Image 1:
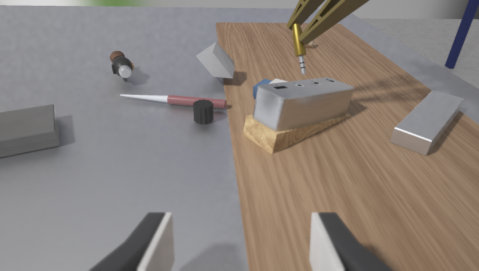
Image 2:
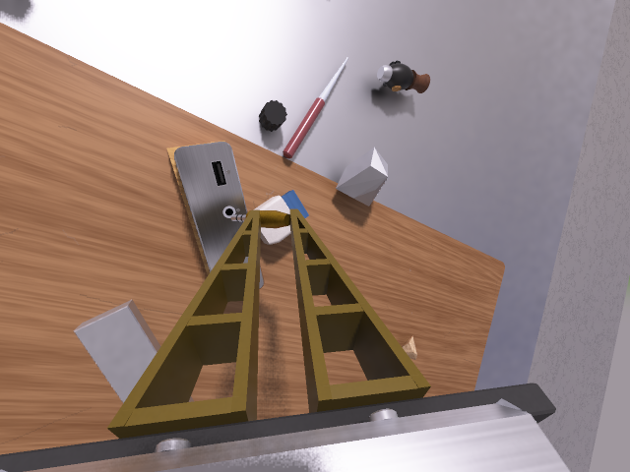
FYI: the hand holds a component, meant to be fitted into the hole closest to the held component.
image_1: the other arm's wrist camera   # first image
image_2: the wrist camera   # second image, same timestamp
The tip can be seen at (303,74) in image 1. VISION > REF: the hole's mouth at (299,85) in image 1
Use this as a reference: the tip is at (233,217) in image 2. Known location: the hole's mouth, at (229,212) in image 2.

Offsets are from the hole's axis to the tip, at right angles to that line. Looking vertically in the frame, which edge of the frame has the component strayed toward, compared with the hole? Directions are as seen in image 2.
The bottom edge
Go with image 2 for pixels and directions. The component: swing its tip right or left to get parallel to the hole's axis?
Right
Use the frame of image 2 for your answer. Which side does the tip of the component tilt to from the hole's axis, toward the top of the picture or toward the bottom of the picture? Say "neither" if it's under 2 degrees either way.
Down
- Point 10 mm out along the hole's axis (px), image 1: (302,72)
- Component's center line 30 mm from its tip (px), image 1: (297,33)
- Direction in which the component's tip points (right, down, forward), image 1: [0.17, 0.98, 0.05]
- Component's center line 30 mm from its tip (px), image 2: (276,219)
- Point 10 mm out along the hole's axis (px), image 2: (232,214)
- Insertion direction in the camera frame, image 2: [-0.46, -0.22, 0.86]
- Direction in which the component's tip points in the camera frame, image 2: [-0.84, -0.07, 0.54]
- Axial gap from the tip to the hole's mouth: 8.7 mm
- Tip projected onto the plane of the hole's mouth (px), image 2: (229,215)
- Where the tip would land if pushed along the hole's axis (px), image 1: (301,85)
